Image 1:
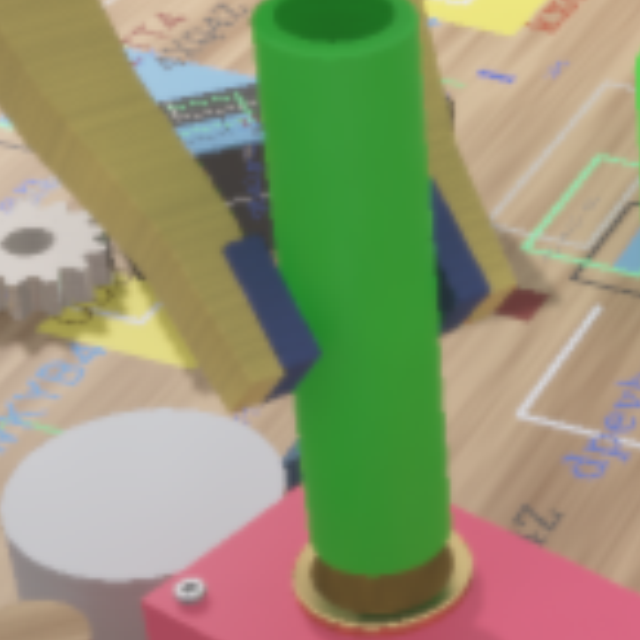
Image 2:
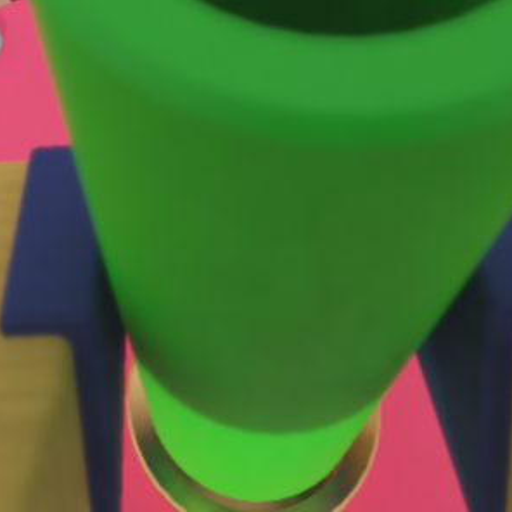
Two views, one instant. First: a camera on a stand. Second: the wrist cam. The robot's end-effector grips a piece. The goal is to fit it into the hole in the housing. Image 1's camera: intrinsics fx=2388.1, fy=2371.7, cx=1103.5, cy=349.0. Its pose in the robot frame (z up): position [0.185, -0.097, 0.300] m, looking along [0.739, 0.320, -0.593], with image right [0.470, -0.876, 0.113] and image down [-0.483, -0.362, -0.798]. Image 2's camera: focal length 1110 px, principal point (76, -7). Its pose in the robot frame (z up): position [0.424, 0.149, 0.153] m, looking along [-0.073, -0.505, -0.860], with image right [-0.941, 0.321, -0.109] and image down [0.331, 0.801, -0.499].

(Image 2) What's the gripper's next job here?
It's lined up and straight, so guide it straight in.

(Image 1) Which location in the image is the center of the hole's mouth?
(382, 566)

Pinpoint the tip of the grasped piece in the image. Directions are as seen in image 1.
(380, 529)

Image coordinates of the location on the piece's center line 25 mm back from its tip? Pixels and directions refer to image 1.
(370, 413)

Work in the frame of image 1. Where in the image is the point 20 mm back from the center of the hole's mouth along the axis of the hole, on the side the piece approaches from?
(374, 477)

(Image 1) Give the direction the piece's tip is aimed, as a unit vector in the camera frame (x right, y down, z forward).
[-0.11, 0.80, 0.59]

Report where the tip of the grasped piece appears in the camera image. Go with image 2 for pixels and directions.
(251, 386)

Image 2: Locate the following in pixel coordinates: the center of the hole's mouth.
(251, 400)

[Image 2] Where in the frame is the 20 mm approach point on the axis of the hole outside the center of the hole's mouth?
(257, 364)

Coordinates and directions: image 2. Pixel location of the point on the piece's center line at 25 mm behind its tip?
(259, 333)

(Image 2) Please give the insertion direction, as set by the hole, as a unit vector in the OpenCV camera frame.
[0.11, 0.50, 0.86]

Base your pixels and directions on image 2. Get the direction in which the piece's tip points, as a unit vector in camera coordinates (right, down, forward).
[0.11, 0.50, 0.86]

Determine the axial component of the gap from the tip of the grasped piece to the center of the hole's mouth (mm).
8.4 mm

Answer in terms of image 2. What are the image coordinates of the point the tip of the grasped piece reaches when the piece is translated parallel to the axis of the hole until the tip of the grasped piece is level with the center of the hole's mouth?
(249, 400)

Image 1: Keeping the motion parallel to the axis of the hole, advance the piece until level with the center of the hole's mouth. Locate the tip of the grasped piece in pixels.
(384, 566)
